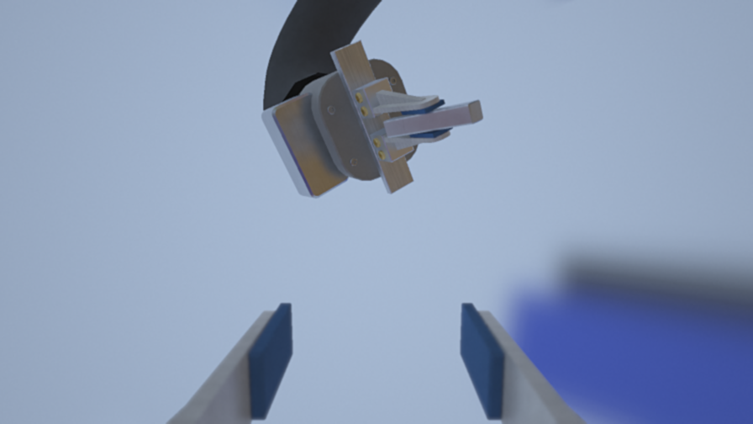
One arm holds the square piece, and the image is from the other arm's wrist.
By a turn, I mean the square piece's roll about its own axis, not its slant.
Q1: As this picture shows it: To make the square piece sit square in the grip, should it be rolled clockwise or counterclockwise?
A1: counterclockwise

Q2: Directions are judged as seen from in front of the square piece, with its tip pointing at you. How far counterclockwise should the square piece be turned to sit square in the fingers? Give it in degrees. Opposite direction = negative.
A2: +8
